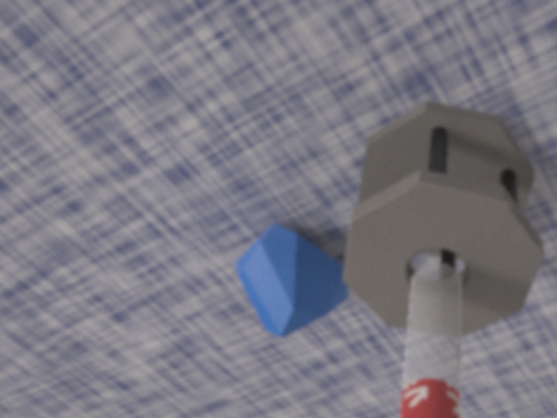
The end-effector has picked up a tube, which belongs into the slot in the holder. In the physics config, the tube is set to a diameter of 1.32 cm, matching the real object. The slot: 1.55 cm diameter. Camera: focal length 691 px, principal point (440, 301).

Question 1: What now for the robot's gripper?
It's lined up and straight, so slide it straight in.
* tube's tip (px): (437, 279)
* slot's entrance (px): (437, 273)
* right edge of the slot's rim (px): (466, 274)
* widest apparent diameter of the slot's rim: 57 px
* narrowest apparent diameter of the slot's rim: 43 px
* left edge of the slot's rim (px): (408, 271)
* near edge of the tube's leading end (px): (437, 262)
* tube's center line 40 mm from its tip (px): (431, 397)
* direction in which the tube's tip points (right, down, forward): [0.03, -0.69, 0.73]
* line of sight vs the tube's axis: 42°
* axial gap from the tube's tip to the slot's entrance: 2.7 mm
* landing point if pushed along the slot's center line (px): (437, 273)
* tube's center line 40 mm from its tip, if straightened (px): (431, 397)
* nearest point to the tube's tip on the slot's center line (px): (437, 279)
